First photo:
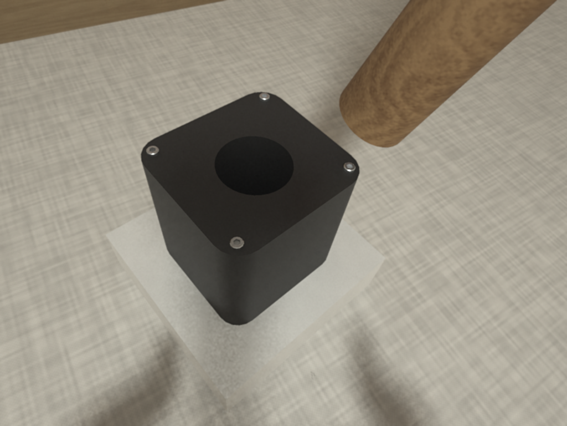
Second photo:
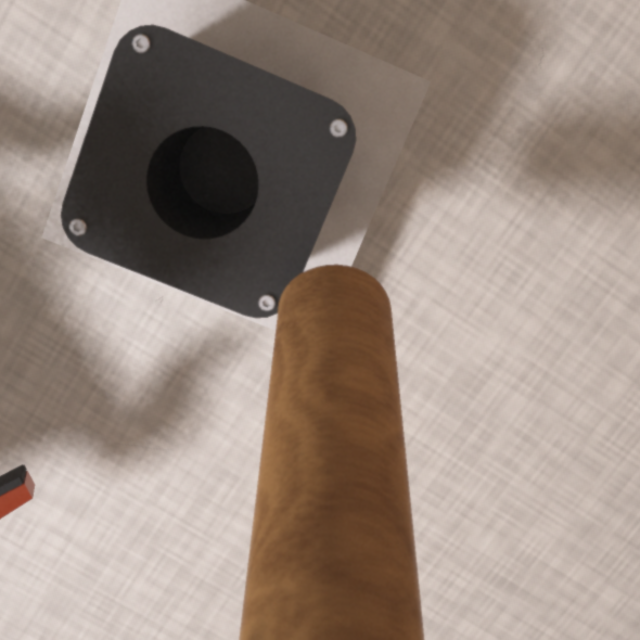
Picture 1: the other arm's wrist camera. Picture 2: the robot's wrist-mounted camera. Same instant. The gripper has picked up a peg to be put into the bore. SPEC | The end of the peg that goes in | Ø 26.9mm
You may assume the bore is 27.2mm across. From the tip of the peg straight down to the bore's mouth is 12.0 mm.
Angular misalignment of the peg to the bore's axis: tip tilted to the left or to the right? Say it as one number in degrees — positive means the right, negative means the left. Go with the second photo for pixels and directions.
1
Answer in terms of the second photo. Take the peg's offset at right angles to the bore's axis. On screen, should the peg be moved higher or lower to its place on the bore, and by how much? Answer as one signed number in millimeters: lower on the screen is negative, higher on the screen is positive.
+29.5 mm
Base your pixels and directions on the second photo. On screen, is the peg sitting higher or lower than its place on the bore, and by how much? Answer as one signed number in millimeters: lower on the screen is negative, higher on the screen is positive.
-29.5 mm
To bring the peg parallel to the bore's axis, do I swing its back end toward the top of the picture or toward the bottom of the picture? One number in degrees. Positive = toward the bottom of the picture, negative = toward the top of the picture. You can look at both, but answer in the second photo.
-18
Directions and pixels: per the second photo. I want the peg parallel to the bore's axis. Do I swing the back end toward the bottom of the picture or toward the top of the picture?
Up
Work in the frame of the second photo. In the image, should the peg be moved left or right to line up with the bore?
Left
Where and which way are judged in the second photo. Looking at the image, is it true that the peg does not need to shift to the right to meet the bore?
Yes
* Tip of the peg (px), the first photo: (373, 114)
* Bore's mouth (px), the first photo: (254, 164)
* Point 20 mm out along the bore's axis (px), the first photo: (257, 119)
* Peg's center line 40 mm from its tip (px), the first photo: (457, 21)
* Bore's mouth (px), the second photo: (202, 183)
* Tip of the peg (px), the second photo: (334, 313)
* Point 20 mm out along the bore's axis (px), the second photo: (189, 192)
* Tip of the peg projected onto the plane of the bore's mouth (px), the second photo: (333, 301)
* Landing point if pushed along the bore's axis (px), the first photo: (364, 139)
